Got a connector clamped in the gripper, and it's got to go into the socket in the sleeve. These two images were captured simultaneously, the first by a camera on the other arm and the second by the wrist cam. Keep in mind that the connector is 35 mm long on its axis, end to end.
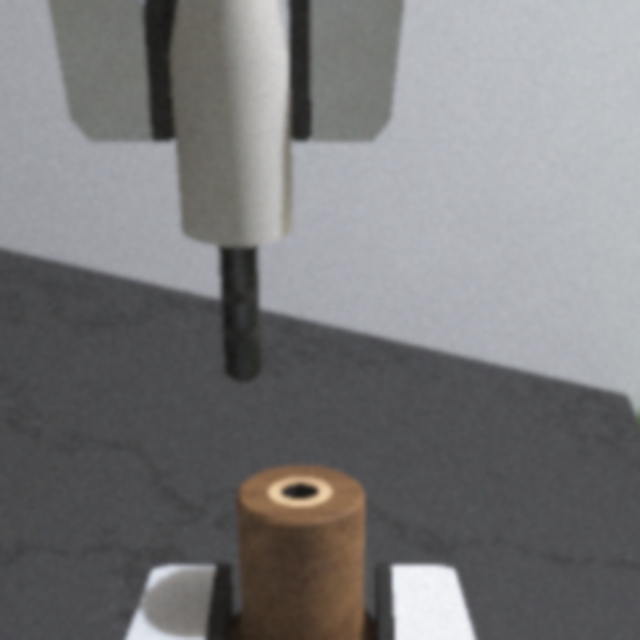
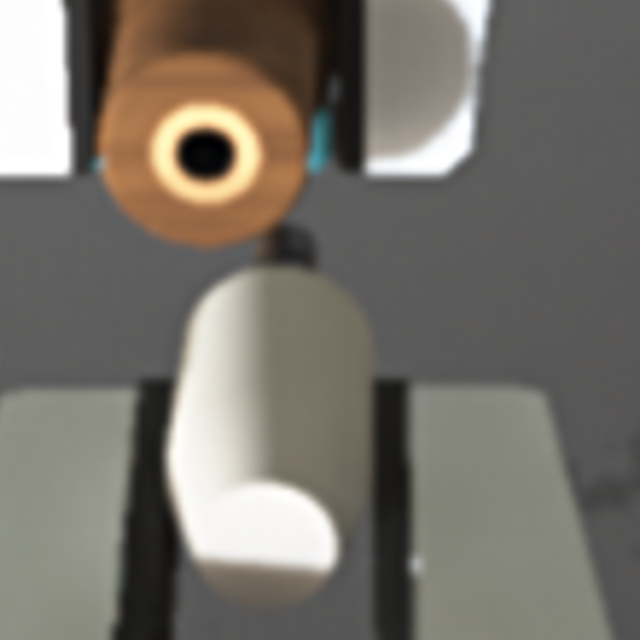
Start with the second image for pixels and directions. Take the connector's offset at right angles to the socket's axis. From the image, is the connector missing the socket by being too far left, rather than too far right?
No
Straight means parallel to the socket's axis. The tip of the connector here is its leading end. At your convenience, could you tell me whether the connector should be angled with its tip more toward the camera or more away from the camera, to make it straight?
Toward
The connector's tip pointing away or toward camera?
away
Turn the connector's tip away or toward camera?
toward
